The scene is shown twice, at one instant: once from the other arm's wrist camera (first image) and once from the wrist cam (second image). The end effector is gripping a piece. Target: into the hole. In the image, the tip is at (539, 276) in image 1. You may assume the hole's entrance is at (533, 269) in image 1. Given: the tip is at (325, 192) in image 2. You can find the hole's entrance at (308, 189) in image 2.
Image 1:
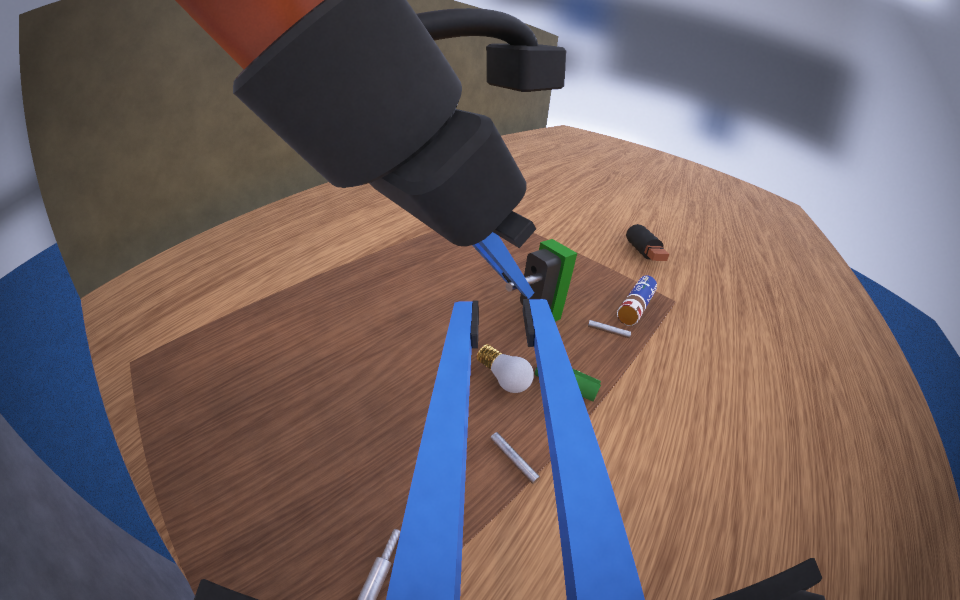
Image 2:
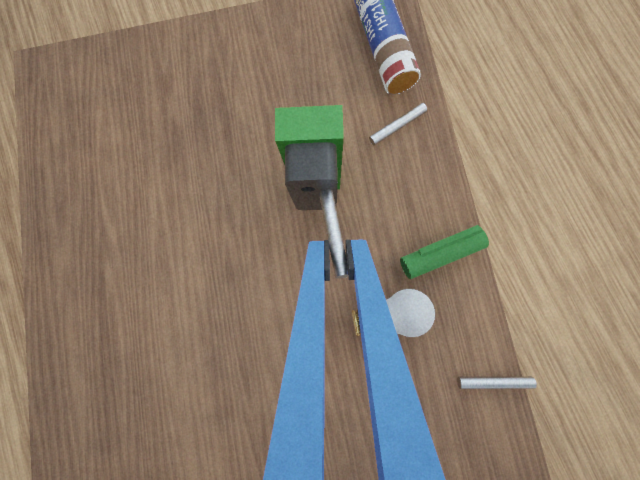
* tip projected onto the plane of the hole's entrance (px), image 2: (325, 190)
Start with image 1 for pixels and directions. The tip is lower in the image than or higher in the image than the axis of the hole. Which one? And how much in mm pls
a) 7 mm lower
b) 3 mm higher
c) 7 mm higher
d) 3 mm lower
a
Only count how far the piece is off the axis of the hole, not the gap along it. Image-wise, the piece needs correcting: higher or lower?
Higher
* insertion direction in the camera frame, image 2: [-0.02, -0.99, 0.15]
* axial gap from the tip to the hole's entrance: 1 mm
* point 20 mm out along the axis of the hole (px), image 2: (309, 235)
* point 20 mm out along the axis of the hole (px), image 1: (514, 276)
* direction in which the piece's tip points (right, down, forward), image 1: [0.66, -0.23, 0.71]
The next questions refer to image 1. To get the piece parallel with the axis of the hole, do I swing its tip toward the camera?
yes
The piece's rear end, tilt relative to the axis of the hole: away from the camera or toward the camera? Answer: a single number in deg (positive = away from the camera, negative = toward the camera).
-13.3
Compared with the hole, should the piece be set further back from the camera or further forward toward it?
Further back
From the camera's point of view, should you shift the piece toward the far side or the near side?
The far side
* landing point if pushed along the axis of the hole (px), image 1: (540, 276)
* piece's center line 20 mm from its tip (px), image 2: (334, 235)
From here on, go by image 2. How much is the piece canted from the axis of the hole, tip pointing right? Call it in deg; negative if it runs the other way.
-8.4
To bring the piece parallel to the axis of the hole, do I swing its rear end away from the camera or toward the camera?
away
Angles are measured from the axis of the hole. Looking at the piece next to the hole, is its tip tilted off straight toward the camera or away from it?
Its tip is tilted off away from the camera.
